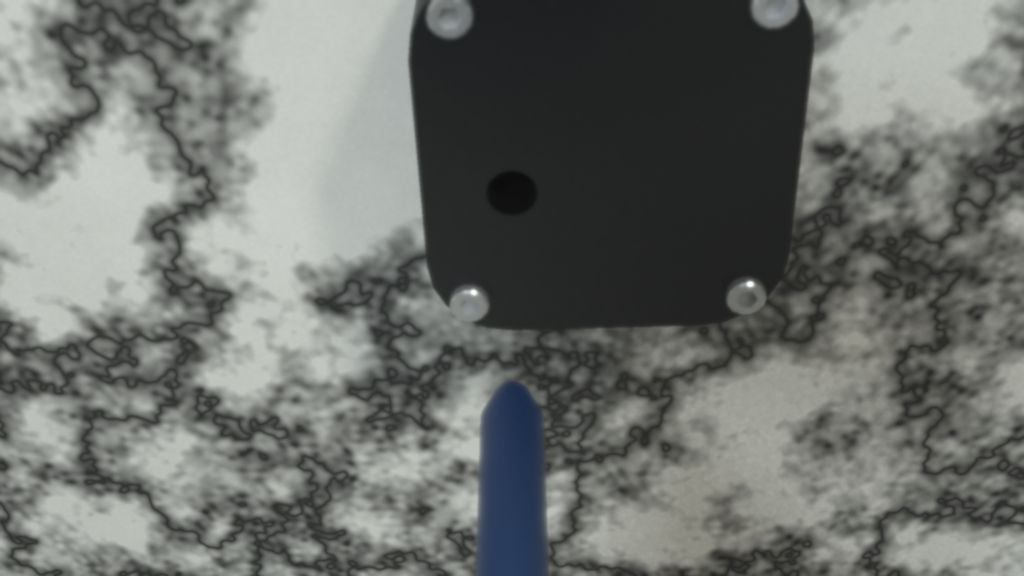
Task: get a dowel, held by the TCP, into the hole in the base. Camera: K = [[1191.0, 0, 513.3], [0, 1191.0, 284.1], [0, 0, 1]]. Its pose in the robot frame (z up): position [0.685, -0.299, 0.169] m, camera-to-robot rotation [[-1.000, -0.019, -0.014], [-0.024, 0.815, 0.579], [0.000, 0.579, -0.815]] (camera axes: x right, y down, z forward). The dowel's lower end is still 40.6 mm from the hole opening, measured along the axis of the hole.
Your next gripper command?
It's lined up and straight, so guide it straight in.
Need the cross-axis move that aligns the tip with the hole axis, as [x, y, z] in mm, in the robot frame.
[0.1, 0.2, 0.0]
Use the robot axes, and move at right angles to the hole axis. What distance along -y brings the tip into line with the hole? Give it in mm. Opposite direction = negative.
-0.2
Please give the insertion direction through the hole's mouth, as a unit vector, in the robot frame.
[0.00, 0.00, -1.00]
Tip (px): (512, 394)
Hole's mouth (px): (511, 193)
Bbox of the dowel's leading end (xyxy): [495, 381, 529, 407]
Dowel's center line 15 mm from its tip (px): (512, 500)
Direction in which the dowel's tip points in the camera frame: [0.00, -0.58, 0.82]
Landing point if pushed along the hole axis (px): (512, 192)
